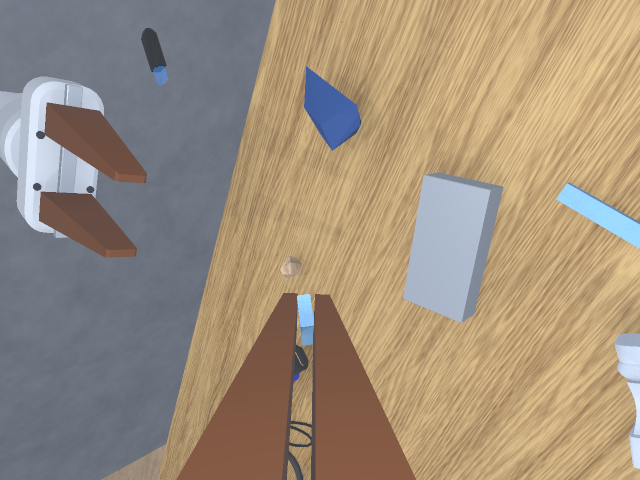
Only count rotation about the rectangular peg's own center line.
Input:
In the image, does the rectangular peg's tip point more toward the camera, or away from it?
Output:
away
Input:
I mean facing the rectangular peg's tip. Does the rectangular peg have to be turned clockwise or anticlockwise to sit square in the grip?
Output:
anticlockwise
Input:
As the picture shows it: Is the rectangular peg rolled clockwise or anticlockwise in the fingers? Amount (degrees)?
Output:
anticlockwise, 10°
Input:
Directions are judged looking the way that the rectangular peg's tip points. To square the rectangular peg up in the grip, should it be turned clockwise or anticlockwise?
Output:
clockwise
